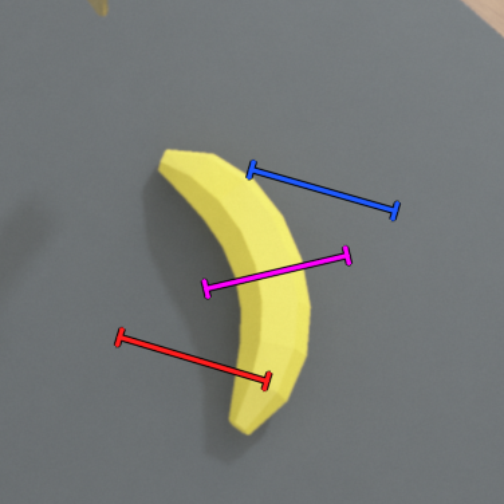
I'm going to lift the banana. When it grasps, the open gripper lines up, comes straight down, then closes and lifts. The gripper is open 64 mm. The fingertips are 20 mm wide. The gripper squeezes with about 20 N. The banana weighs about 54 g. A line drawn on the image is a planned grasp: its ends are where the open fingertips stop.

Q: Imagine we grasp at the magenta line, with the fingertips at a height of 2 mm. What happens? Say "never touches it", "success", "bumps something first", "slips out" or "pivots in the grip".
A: success
